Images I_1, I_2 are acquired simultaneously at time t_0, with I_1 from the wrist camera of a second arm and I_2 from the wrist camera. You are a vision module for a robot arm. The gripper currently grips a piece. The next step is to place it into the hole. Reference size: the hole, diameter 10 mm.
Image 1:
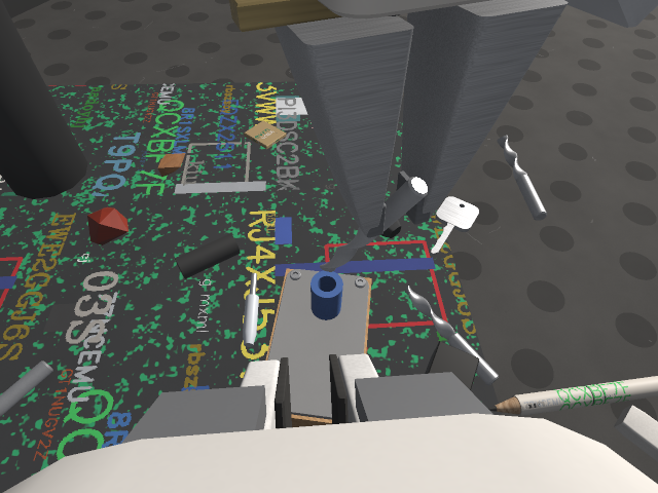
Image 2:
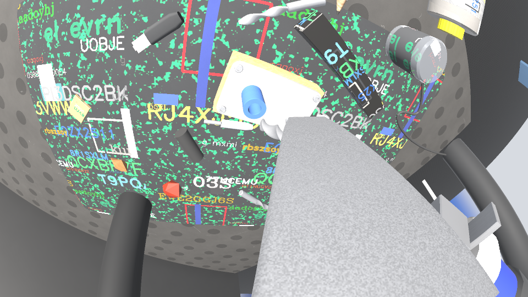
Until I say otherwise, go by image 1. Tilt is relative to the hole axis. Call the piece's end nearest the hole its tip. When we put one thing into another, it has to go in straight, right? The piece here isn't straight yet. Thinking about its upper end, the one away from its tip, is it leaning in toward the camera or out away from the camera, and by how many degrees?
In toward the camera, 8 degrees.

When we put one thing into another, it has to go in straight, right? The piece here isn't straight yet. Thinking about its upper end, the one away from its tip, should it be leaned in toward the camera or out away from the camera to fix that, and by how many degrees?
Out away from the camera, 8 degrees.

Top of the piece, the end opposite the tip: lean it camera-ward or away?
Away

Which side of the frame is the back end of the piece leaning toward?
Right

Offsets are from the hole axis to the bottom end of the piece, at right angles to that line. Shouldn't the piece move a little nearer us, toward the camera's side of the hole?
No
